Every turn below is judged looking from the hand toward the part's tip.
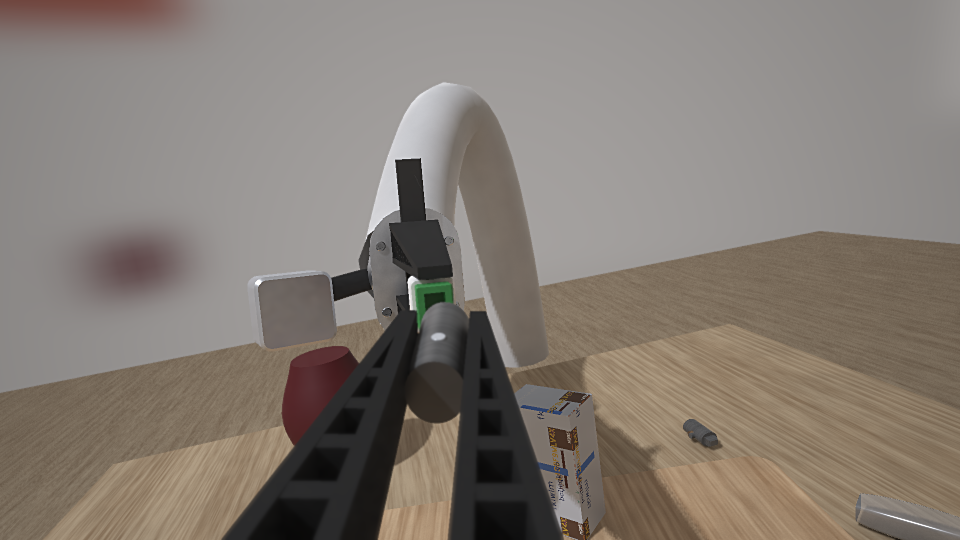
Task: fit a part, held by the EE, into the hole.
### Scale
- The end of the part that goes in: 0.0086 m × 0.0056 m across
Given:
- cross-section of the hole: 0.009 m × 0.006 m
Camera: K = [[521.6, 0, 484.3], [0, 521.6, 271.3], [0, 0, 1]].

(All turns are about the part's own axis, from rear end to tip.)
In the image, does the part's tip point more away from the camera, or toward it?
Away
